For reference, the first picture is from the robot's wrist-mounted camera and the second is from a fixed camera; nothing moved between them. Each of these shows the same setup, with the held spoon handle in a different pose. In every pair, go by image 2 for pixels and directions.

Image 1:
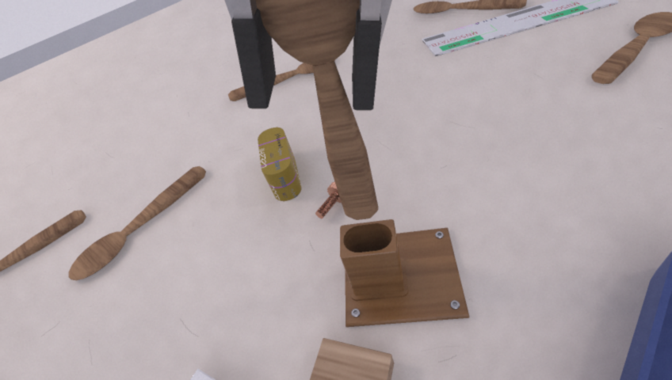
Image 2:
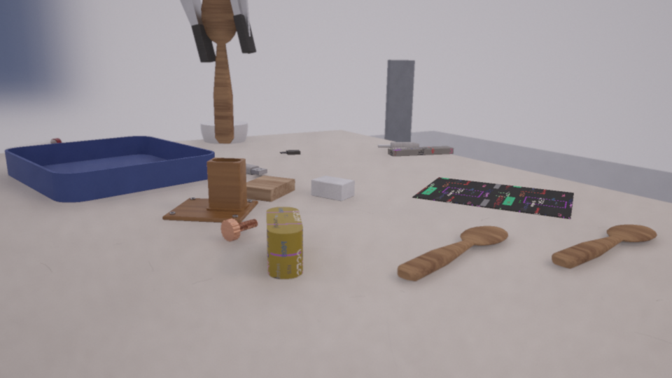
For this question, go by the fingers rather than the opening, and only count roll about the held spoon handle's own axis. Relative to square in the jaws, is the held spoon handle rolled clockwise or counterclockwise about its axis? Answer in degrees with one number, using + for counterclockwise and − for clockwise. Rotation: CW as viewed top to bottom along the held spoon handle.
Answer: 0
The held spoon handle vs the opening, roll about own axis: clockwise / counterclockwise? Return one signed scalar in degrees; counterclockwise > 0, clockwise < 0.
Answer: 0
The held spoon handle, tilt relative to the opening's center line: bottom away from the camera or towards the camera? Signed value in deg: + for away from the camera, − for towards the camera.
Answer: 0
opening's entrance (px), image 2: [226, 160]
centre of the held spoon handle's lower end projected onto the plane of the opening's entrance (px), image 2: [225, 160]
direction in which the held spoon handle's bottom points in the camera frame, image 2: [-0.02, 0.97, 0.24]

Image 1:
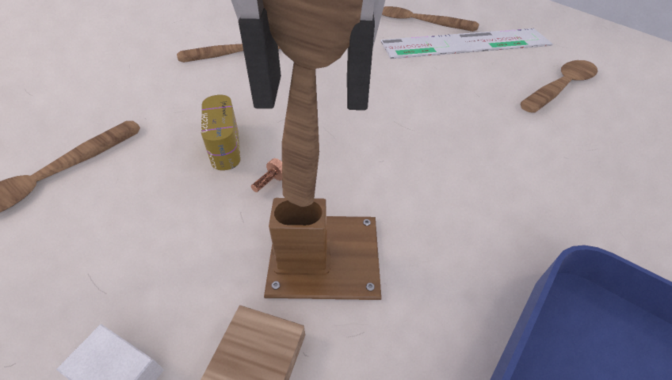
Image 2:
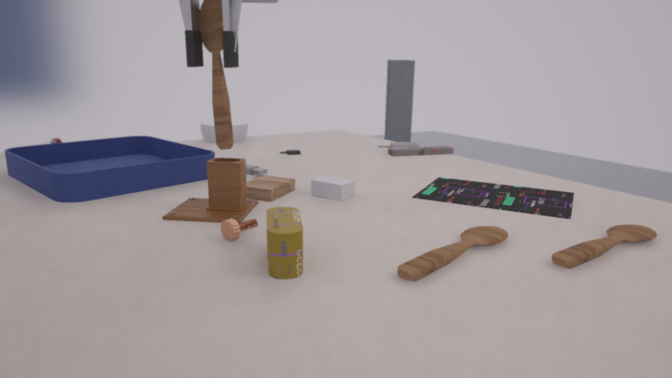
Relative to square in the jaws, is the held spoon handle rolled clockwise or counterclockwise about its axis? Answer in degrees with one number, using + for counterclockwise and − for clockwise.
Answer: -21
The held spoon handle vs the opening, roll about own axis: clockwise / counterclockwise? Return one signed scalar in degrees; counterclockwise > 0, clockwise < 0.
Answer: -20
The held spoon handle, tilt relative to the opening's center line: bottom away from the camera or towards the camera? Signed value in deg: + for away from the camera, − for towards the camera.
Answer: -9
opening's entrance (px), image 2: [226, 160]
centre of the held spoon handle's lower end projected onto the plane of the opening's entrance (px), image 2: [226, 159]
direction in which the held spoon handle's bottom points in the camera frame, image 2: [0.07, 0.99, 0.11]

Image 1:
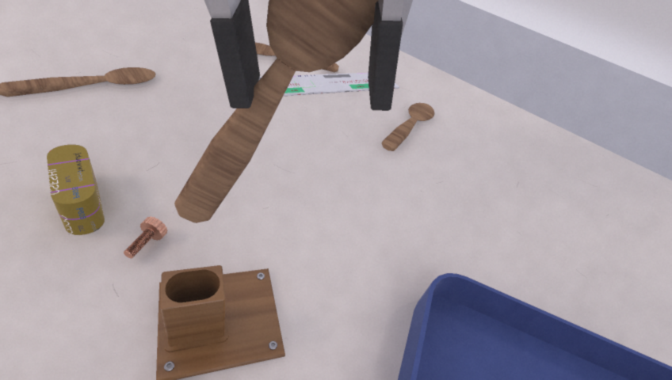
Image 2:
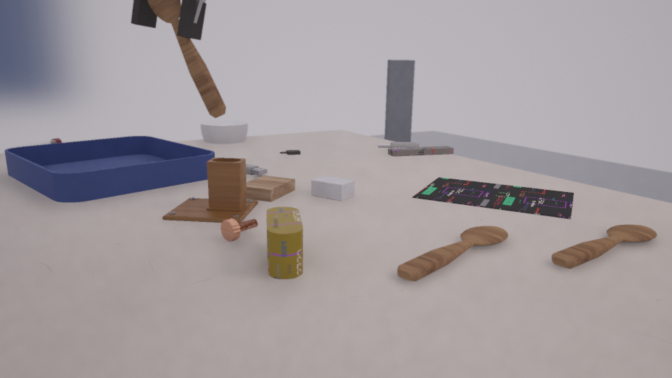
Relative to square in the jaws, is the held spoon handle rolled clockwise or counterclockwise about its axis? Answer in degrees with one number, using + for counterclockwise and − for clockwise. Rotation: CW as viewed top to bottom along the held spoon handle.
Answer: 4
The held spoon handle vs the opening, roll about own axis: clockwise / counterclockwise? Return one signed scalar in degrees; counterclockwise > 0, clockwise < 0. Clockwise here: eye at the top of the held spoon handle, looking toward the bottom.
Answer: -17
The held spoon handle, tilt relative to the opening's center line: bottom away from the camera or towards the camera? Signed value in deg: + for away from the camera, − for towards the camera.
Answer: -9
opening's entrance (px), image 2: [226, 160]
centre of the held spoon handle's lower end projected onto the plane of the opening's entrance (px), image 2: [222, 162]
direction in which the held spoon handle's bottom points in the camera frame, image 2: [0.40, 0.90, 0.18]

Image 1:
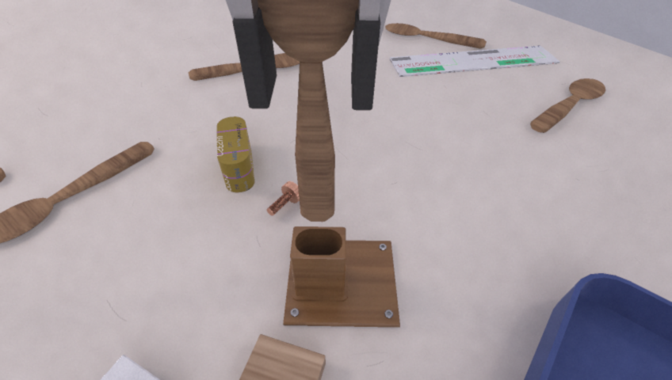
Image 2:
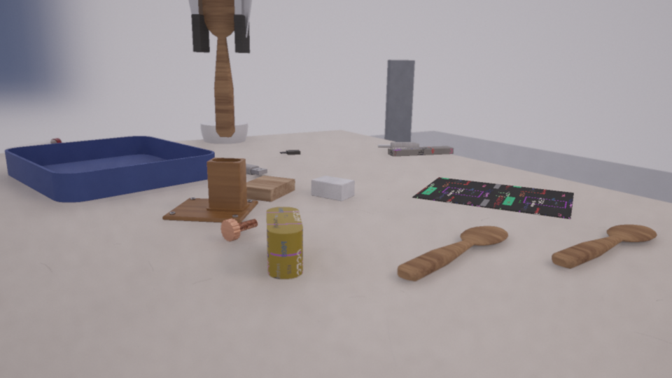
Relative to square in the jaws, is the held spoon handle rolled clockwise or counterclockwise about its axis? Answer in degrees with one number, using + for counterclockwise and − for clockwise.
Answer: 0
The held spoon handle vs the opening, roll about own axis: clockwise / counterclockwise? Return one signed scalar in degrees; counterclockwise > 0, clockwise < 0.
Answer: 0
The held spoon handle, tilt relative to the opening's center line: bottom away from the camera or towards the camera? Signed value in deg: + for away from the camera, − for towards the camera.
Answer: 0
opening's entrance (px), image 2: [226, 160]
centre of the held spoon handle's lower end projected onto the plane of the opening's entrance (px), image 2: [226, 160]
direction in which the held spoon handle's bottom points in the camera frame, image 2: [-0.02, 0.97, 0.25]

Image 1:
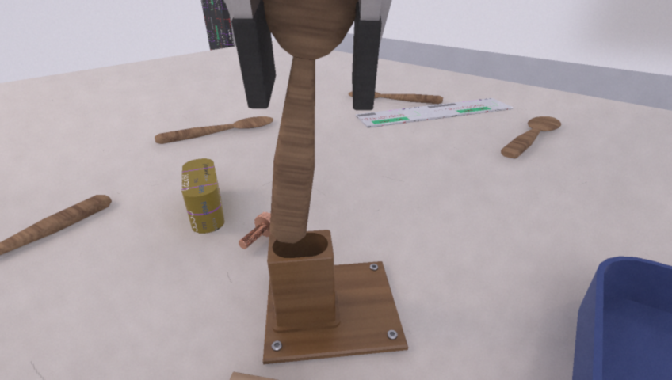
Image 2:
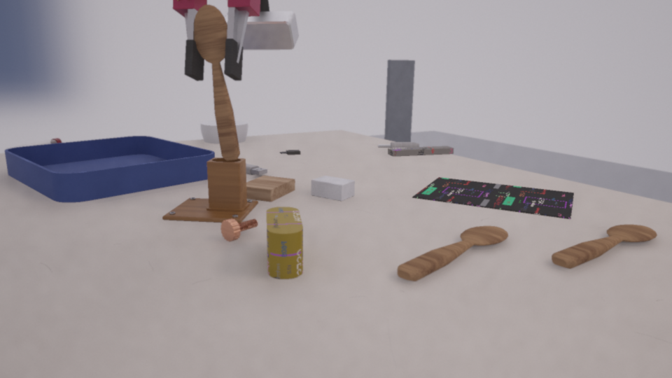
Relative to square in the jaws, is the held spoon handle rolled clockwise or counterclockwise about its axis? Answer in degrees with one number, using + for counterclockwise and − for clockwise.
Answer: 0
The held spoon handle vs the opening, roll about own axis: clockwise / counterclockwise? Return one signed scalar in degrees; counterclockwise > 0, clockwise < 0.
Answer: -6
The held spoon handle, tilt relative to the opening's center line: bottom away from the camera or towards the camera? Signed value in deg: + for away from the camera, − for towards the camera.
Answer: -7
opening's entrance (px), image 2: [226, 160]
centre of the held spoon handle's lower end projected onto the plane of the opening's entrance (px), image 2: [231, 161]
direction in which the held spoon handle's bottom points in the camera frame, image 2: [0.13, 0.98, 0.16]

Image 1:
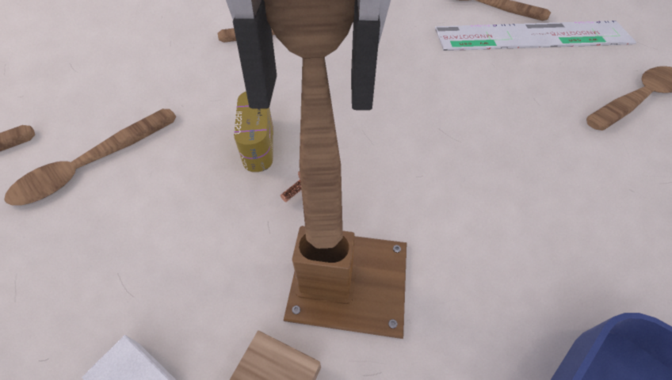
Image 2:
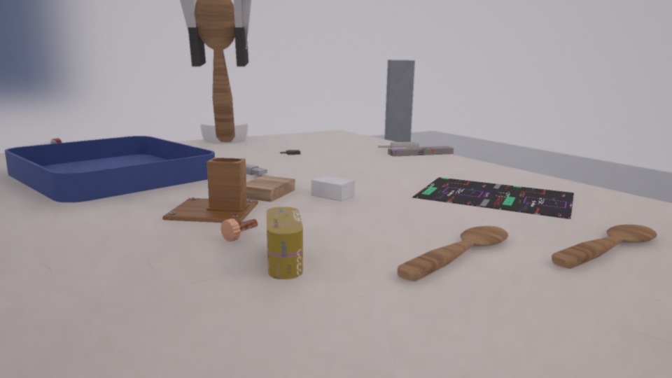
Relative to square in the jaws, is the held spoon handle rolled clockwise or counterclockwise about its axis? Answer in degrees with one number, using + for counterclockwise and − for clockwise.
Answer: 3
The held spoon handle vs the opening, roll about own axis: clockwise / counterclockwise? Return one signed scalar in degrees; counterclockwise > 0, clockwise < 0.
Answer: 11
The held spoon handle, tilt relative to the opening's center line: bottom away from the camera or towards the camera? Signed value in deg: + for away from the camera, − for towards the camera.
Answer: 21
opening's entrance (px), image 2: [226, 160]
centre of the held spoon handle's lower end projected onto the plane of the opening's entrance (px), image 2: [226, 158]
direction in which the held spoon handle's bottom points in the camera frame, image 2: [-0.06, 0.81, 0.58]
